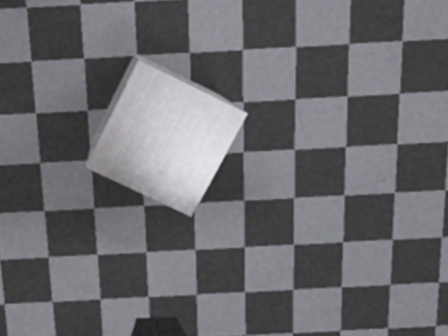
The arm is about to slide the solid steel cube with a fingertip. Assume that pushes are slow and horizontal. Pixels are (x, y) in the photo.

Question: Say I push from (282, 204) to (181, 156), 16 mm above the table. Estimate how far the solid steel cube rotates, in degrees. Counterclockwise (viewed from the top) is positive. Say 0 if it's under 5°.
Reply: -22
